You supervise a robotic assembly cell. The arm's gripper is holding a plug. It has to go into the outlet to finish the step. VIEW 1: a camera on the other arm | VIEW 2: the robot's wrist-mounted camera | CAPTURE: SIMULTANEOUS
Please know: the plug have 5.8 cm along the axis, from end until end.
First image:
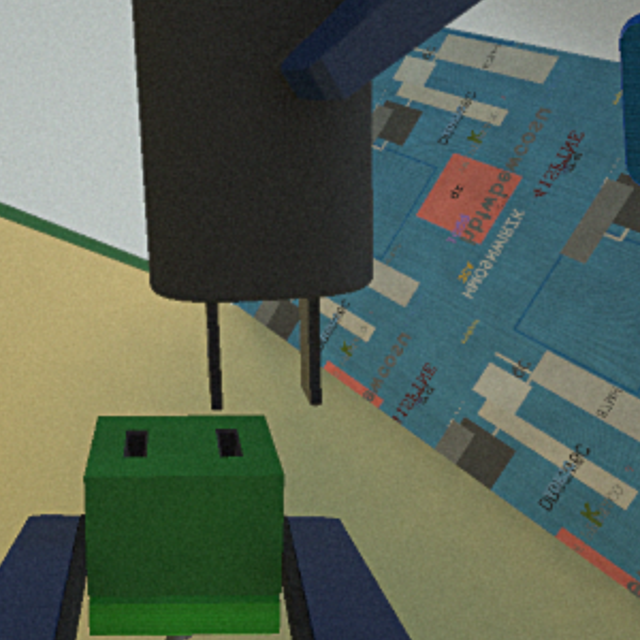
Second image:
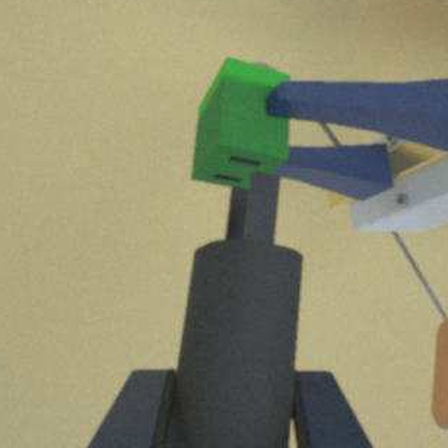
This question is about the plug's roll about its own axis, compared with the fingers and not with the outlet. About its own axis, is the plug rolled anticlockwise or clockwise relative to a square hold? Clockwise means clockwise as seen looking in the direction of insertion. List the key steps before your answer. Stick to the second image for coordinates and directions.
Across its leading end, its midline runs from (241, 179) to (267, 185)
Square in the fingers, that would run from (240, 180) to (268, 183)
So it's rolled about 20° clockwise
So: clockwise
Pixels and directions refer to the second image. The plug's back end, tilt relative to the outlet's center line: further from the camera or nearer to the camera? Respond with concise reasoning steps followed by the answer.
Leading end at (254, 182)
50 mm back along its center line: (226, 427)
If it were straight, that would be at (239, 430)
The difference has a component of 1.6 px further from the camera
At about 0.85 px/mm, that's 1.6 / 0.85 = 1.9 mm
Its back end leans asin(1.9 / 50) = 2° that way, so its leading end points nearer to the camera
So: further
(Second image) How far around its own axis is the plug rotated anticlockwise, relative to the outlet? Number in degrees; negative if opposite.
-1
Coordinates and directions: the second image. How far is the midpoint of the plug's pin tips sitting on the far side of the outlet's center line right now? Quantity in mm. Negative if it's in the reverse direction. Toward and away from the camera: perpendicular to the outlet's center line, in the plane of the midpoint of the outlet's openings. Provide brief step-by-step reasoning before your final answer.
The second image: leading end at (254, 182), outlet at (235, 170)
The first image: leading end at (263, 400), outlet at (182, 442)
Let g be the gap along the axis, d the offset away from the second image's camera, and s the offset to the right in the second image
s ≈ 4.6 mm
In the second image it looks 2.4 mm out along the axis: 0.93 g + 0.38 d - 0.01 s = 2.4
In the first image it looks 10.9 mm across the axis (right is positive): -0.94 d + 0.35 s = 10.9
Solving: g = 6.7 mm, d = -9.9 mm
So: -9.9
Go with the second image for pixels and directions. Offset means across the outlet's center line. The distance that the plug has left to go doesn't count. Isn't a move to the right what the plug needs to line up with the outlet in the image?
No
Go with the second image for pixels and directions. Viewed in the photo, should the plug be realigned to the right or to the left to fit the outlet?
Left
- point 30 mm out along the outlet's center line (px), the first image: (181, 226)
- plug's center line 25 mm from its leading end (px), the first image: (256, 214)
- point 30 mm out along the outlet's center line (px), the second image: (226, 291)
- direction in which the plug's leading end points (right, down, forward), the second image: [0.11, -0.95, 0.30]
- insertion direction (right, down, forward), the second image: [0.06, -0.94, 0.34]
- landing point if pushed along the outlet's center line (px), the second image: (256, 155)
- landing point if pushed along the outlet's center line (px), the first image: (262, 446)
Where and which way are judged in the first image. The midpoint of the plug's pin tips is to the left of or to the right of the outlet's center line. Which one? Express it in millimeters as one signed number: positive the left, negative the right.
-10.9
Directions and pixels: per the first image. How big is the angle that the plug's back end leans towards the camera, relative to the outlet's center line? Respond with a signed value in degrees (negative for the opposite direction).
-2
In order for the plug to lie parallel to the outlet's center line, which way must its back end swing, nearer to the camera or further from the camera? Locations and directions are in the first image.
nearer
